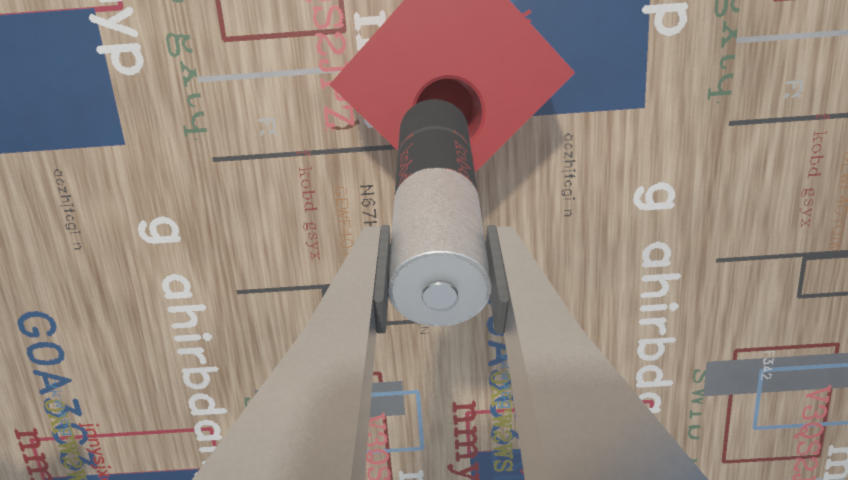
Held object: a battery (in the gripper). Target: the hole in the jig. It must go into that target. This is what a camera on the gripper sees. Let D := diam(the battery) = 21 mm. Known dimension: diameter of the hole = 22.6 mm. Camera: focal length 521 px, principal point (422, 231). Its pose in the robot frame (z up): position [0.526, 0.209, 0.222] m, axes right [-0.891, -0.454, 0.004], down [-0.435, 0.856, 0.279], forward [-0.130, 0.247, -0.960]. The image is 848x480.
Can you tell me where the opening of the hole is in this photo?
(448, 113)

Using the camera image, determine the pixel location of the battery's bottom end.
(433, 131)

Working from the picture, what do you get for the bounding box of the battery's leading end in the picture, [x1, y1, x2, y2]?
[399, 99, 467, 160]

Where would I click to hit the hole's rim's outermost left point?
(414, 113)

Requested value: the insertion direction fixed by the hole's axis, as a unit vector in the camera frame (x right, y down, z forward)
[0.00, -0.28, 0.96]

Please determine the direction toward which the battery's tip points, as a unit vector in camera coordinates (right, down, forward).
[0.00, -0.61, 0.79]

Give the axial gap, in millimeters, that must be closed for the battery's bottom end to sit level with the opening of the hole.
Can't tell exactly from nearly end-on: probably 0 to 18 mm. A side view would settle it.

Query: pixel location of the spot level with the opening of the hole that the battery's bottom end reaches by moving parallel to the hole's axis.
(432, 127)

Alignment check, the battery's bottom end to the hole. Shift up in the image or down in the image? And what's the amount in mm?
4.4 mm up

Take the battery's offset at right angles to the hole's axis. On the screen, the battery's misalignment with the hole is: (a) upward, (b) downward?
(b) downward

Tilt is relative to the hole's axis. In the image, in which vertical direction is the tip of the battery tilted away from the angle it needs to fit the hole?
Up

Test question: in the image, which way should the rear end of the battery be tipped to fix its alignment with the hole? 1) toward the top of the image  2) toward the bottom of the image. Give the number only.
1

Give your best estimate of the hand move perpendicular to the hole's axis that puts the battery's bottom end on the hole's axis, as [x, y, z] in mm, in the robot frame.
[-2.7, -6.3, 0.0]

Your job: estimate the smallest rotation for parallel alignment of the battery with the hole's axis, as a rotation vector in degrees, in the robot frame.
[19, 10, 0]

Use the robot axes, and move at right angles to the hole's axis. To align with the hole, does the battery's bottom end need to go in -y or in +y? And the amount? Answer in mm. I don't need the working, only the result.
6.3 mm -y

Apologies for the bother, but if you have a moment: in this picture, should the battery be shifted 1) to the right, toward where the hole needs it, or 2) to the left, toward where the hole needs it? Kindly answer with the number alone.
1

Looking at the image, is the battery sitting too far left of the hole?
Yes
